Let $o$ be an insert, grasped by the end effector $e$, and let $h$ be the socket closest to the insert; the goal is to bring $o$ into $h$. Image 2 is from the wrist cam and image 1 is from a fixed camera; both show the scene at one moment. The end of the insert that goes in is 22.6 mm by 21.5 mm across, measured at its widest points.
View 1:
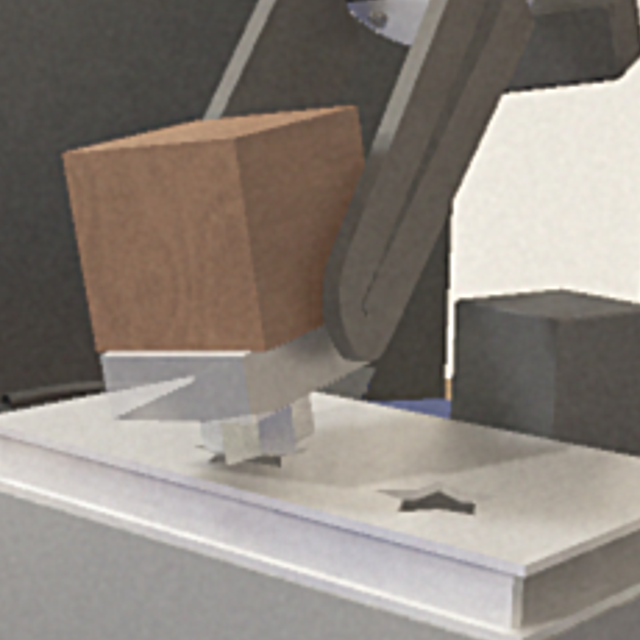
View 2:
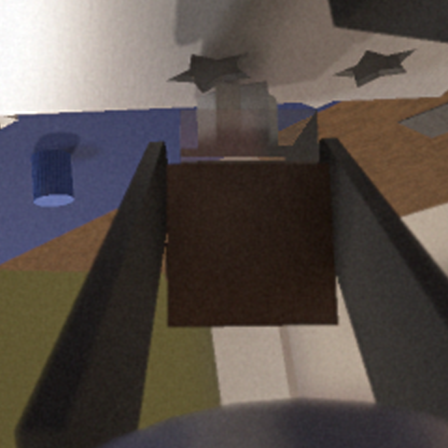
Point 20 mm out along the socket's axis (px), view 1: (250, 356)
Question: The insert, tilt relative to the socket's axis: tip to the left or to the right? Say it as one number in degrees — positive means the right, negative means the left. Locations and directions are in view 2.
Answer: 7.3
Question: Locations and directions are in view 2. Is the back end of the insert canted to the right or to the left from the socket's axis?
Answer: Left
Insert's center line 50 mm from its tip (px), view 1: (223, 197)
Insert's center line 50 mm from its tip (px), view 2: (242, 274)
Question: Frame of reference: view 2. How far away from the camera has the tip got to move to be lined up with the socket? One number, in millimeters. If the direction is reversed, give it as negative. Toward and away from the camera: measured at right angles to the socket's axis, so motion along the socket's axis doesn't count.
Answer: -7
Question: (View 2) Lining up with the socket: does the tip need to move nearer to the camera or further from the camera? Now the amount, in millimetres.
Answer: Nearer, 7 mm
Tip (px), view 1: (260, 447)
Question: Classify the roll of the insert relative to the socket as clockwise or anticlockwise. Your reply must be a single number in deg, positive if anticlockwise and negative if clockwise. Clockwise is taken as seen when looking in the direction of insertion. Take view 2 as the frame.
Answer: 8.9
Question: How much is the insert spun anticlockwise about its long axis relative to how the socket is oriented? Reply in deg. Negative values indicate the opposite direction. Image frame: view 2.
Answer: 8.9
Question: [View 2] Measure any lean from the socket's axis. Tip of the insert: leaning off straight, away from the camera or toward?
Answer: Toward
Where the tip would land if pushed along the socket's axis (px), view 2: (236, 80)
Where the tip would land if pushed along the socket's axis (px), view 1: (260, 464)
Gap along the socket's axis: 4 mm
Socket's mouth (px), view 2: (212, 72)
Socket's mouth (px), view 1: (249, 452)
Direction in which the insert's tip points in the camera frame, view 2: [-0.01, -0.98, 0.19]
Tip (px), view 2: (238, 92)
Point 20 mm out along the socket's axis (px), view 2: (222, 141)
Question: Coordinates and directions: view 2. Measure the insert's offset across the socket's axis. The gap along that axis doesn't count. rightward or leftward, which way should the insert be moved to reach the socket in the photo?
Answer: leftward
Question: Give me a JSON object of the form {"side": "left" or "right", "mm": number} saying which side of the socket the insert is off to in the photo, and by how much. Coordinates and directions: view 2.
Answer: {"side": "right", "mm": 6}
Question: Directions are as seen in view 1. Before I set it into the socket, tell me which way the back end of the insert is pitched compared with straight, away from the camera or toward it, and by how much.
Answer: Toward the camera by 1.6°
